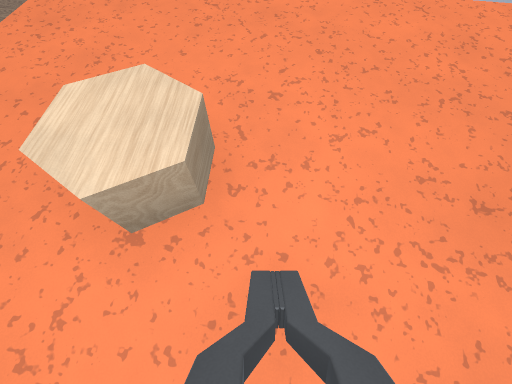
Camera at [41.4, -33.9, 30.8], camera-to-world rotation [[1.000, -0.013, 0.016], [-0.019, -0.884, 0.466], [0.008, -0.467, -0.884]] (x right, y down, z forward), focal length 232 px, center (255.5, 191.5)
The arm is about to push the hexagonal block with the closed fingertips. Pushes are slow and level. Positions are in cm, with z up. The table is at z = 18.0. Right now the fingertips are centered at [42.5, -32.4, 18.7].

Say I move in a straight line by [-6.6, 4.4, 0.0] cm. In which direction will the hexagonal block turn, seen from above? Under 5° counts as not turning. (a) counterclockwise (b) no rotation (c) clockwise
c

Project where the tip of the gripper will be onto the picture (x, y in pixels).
[155, 201]

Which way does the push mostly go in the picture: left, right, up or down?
left

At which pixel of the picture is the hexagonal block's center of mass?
[138, 148]
